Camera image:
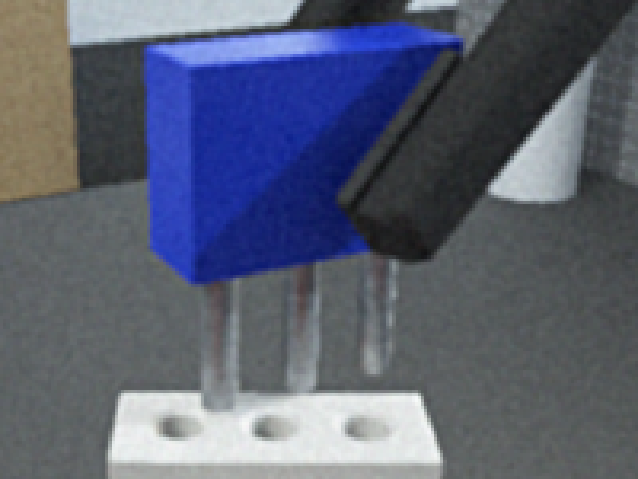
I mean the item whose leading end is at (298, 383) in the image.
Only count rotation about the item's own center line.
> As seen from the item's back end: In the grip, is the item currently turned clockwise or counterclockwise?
clockwise

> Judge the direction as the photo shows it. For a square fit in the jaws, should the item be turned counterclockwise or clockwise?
counterclockwise

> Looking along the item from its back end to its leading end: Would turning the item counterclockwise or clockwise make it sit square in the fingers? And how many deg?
14° counterclockwise
